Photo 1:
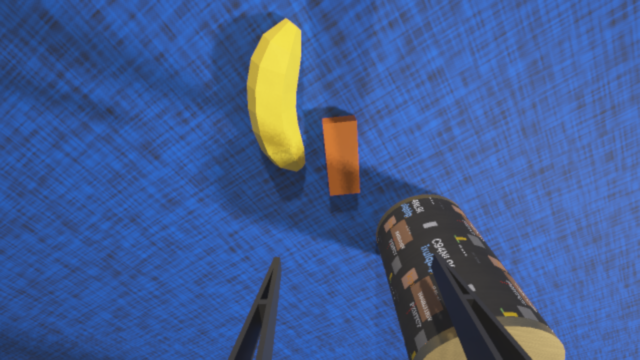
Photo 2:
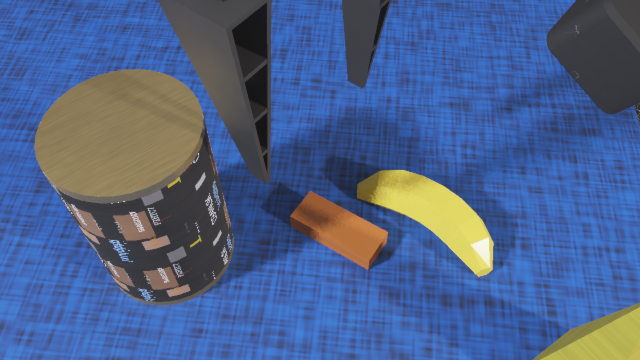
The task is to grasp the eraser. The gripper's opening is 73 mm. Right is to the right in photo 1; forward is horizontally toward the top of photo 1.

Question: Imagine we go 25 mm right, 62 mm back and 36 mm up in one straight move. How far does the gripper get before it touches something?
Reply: About 22 mm
